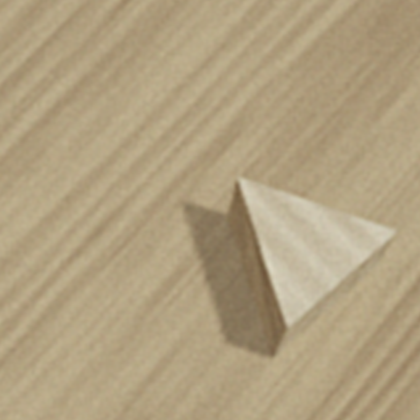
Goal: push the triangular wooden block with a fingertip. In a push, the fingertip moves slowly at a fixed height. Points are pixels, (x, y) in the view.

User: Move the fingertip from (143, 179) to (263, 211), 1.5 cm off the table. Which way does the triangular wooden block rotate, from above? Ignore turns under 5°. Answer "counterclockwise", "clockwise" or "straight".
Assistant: clockwise
